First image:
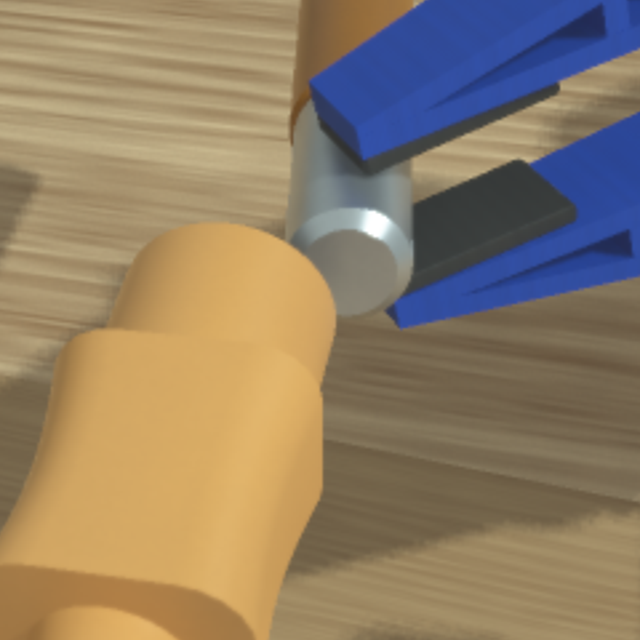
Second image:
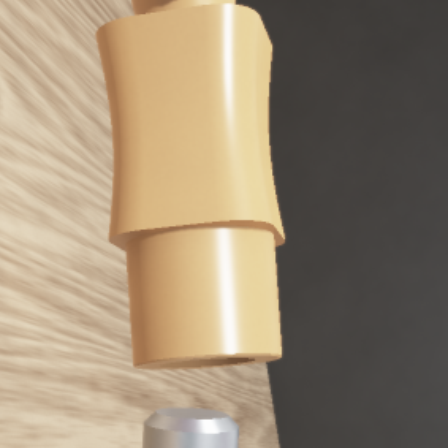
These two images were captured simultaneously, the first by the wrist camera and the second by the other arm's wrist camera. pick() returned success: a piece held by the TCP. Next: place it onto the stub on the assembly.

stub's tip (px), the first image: (347, 273)
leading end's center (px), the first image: (228, 307)
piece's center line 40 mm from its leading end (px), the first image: (136, 590)
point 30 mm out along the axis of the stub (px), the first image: (341, 437)
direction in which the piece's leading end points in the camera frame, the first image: [0.28, -0.75, 0.59]
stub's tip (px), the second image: (191, 413)
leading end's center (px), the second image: (207, 362)
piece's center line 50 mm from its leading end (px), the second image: (186, 36)
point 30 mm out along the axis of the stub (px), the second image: (204, 198)
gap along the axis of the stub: 6.0 mm
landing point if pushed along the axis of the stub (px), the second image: (205, 402)
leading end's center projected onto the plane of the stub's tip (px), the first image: (232, 278)
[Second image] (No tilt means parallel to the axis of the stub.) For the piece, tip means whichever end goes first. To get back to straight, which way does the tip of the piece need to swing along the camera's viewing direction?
Away from the camera
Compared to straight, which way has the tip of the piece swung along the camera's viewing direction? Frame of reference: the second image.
Toward the camera
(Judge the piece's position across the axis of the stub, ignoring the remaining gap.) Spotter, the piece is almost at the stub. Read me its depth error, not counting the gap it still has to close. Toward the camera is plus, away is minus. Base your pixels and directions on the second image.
-12.0 mm
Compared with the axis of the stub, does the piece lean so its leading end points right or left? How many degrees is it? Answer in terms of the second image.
right, 7 deg
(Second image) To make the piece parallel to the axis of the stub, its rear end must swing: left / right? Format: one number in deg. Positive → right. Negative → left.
7
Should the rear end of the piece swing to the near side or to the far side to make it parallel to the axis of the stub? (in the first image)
near side
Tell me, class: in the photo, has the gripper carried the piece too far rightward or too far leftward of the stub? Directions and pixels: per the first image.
It has carried it too far leftward.
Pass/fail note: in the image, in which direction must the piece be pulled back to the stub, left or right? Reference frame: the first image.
Right
